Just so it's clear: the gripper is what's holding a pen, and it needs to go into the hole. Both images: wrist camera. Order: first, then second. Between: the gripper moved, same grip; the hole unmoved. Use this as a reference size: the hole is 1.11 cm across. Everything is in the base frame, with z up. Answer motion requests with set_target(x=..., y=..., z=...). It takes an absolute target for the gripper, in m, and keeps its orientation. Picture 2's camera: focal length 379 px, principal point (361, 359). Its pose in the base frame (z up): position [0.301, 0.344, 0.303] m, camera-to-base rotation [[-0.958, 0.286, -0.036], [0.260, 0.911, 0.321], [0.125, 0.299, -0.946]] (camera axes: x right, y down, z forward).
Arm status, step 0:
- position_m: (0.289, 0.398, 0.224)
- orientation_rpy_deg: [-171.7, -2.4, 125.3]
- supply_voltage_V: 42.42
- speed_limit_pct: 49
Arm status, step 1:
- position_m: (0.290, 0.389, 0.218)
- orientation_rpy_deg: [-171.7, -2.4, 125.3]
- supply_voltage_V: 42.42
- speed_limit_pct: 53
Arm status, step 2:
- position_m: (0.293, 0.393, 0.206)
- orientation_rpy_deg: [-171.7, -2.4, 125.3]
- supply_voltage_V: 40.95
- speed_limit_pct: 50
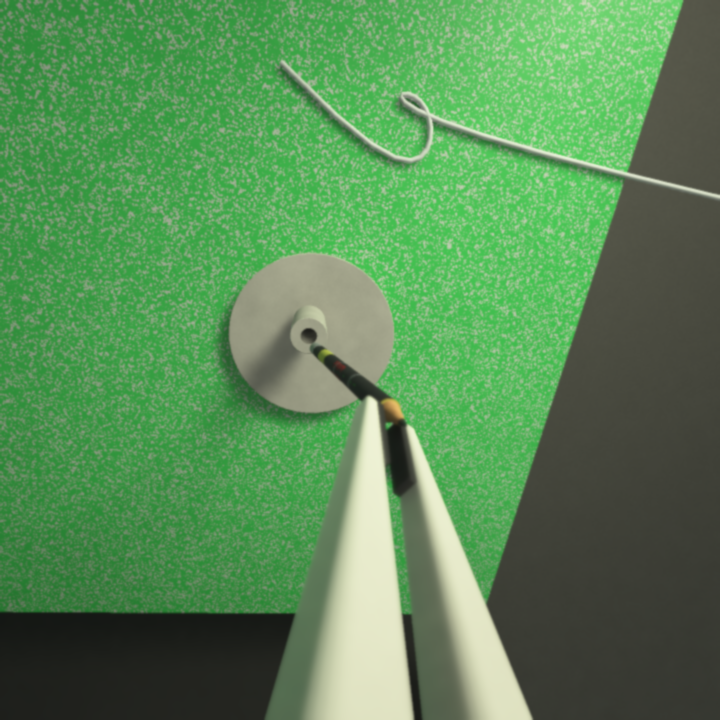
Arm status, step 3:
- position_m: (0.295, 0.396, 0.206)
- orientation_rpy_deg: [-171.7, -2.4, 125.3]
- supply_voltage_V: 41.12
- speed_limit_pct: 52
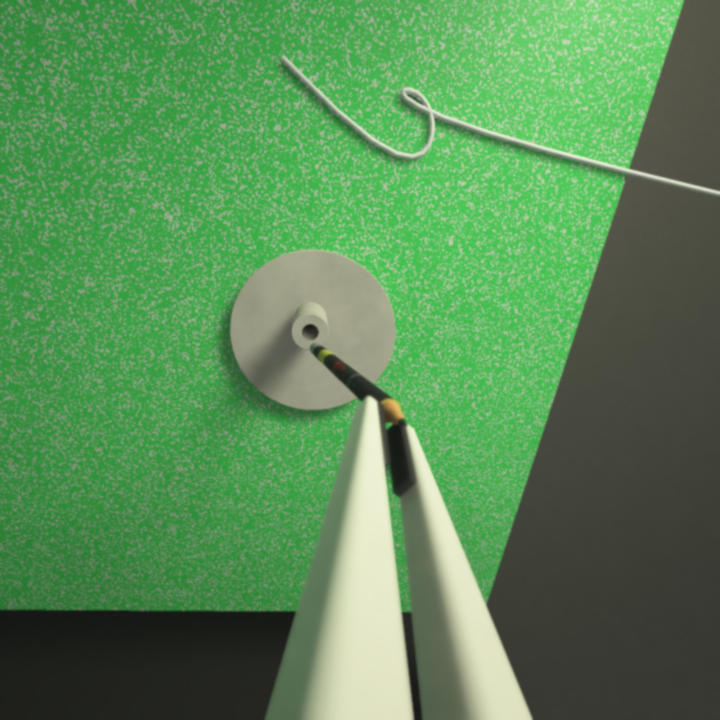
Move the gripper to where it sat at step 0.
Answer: set_target(x=0.289, y=0.398, z=0.224)
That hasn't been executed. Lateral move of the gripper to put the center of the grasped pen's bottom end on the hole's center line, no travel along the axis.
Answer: set_target(x=0.297, y=0.392, z=0.206)
